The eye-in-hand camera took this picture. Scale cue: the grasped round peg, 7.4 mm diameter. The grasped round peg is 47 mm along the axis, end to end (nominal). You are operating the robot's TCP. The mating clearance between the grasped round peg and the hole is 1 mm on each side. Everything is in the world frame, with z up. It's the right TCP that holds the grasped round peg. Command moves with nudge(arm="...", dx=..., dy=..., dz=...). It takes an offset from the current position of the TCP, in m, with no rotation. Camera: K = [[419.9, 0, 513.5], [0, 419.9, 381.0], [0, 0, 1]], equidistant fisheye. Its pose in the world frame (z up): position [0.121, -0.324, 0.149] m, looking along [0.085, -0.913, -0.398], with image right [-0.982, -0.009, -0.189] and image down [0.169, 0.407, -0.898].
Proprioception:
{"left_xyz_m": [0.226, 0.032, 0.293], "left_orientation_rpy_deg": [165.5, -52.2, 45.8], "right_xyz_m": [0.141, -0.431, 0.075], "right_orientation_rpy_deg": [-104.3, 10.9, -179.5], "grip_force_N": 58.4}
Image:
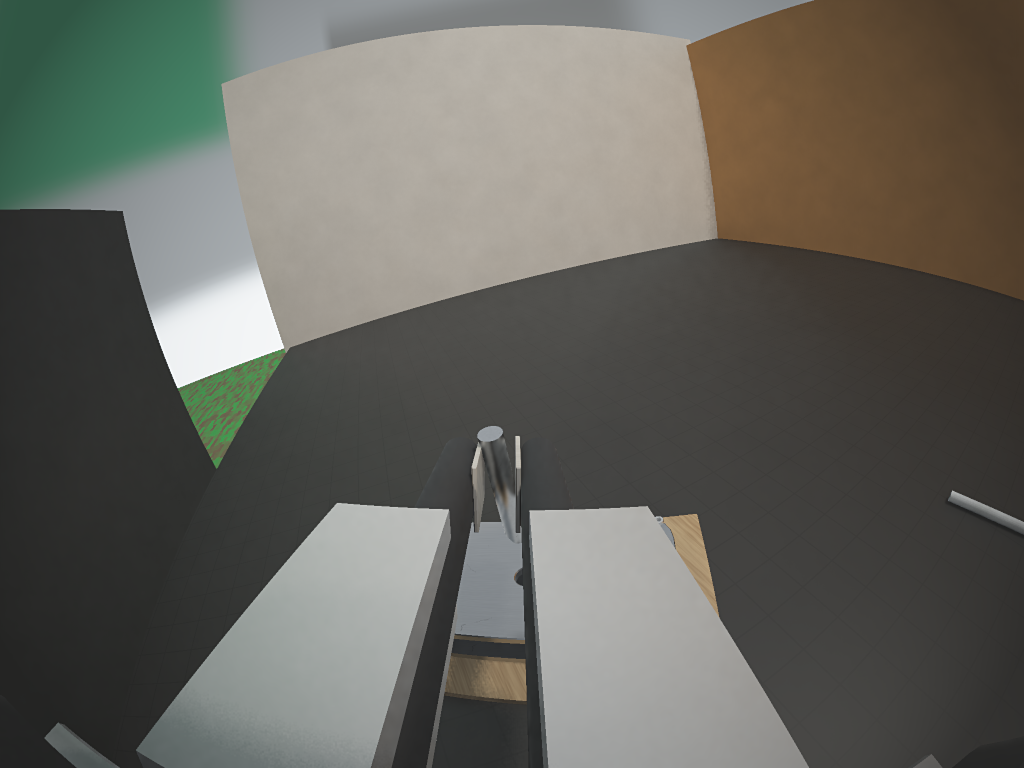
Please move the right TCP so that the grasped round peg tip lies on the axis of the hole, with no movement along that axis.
nudge(arm="right", dx=0.000, dy=0.000, dz=0.000)
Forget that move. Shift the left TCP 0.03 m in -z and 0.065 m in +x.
nudge(arm="left", dx=0.065, dy=0.000, dz=-0.030)
